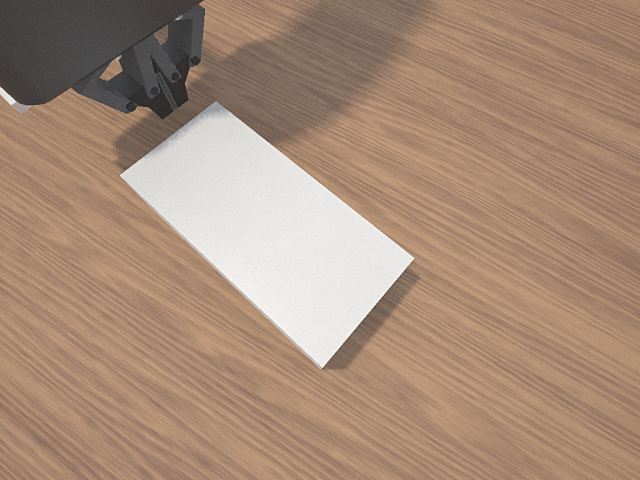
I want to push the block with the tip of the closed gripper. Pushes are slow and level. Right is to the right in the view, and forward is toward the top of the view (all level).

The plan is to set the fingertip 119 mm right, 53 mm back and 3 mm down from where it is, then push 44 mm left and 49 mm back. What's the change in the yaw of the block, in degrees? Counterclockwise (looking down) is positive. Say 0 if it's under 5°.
-41
